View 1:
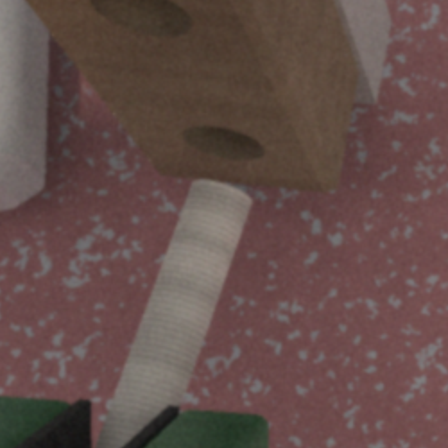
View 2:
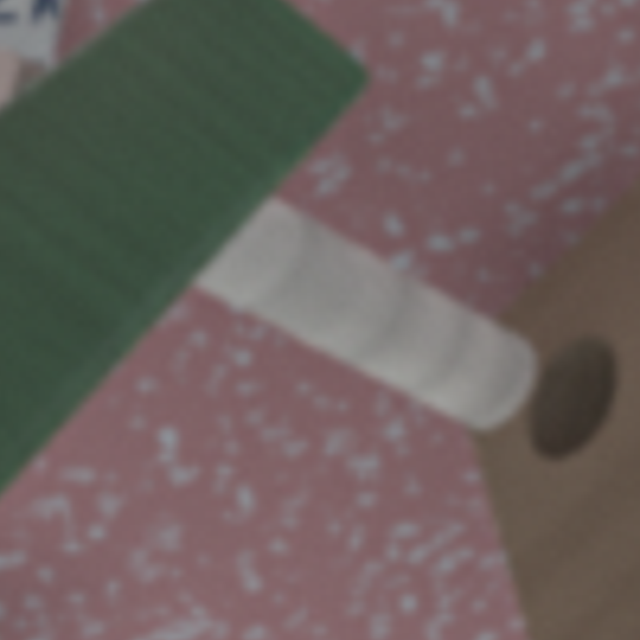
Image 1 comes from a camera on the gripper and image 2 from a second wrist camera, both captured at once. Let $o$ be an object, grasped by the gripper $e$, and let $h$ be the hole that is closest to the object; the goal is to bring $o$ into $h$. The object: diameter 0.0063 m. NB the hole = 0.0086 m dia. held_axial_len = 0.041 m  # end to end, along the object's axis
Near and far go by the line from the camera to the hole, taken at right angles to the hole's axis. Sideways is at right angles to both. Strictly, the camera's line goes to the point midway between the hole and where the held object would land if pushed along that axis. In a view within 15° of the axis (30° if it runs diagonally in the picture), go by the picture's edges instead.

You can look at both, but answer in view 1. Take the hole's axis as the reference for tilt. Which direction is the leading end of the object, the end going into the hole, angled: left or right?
right

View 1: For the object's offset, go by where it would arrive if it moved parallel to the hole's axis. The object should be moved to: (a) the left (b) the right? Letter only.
a

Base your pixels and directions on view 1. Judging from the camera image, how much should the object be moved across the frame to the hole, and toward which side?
1 mm toward the left

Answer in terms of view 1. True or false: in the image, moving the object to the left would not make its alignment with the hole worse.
True
